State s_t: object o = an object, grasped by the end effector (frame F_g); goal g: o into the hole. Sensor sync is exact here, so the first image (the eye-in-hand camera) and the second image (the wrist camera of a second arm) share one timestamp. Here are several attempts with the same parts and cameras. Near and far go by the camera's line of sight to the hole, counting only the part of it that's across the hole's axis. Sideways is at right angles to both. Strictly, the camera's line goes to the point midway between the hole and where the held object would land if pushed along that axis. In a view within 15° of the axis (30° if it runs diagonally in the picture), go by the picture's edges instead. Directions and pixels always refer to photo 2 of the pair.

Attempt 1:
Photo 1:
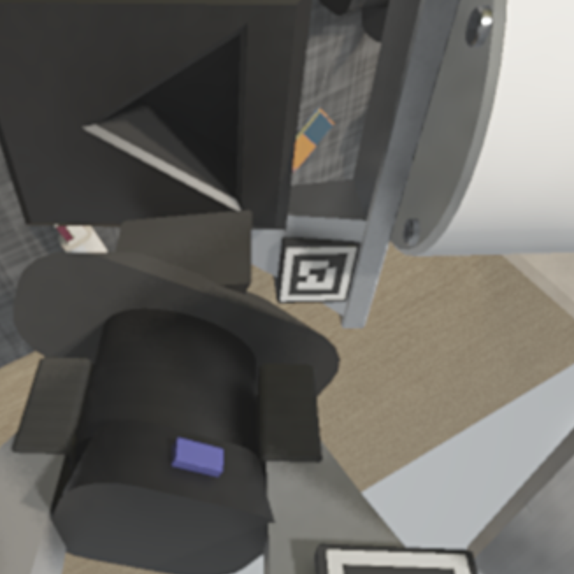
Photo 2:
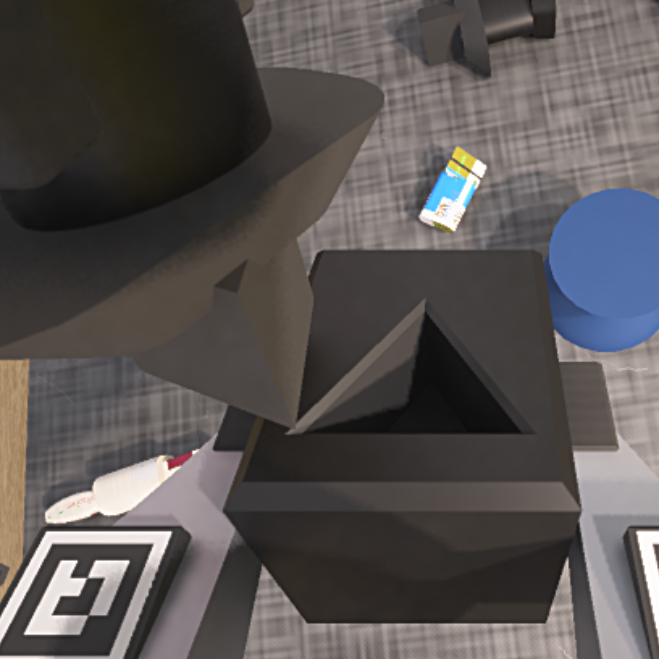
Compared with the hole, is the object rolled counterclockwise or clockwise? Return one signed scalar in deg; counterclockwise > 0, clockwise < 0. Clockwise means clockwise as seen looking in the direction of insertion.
-23

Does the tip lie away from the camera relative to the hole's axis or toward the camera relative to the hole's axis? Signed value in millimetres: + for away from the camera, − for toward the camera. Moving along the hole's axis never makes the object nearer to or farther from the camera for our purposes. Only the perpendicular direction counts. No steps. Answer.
8

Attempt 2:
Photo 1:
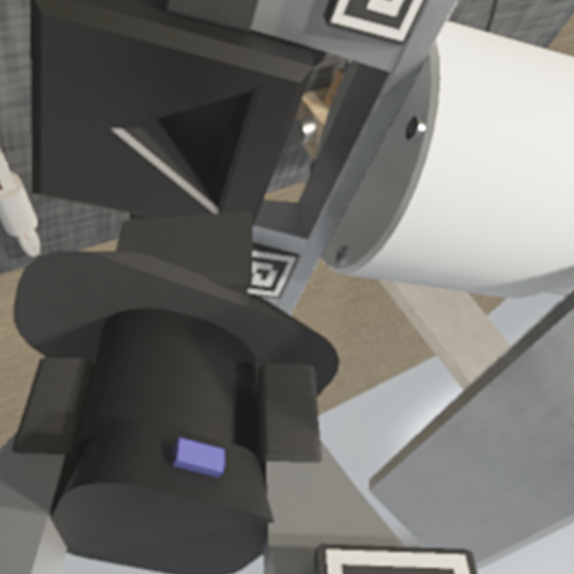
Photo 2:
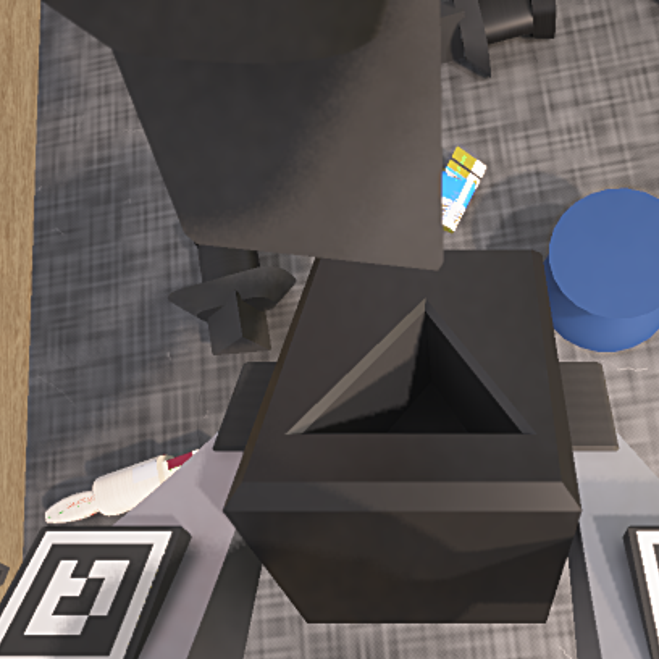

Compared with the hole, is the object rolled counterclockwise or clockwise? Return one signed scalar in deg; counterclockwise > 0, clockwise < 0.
-9

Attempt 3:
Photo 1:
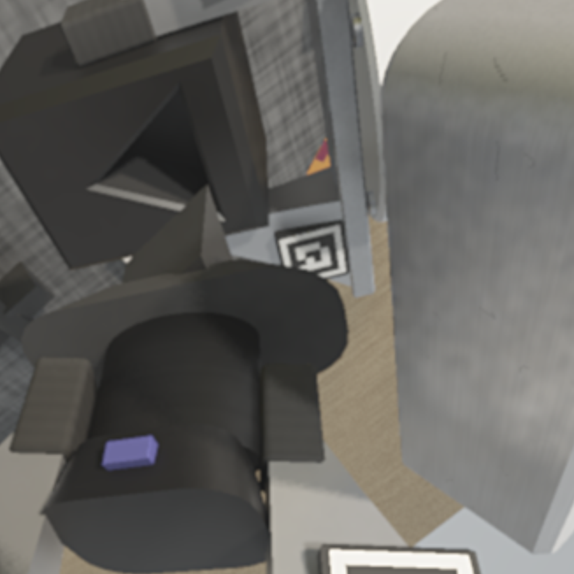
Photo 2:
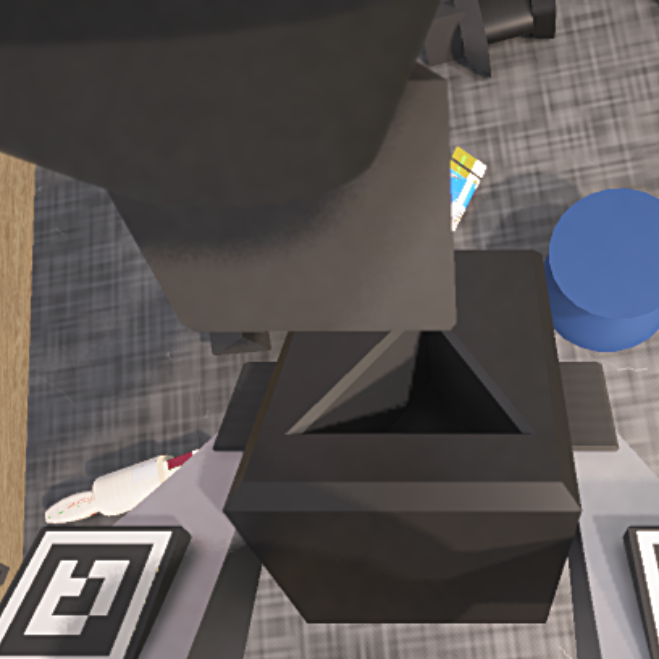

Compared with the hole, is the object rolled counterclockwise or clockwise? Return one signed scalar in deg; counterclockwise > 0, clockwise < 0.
1

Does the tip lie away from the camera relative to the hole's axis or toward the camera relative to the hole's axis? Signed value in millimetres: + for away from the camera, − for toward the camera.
-4
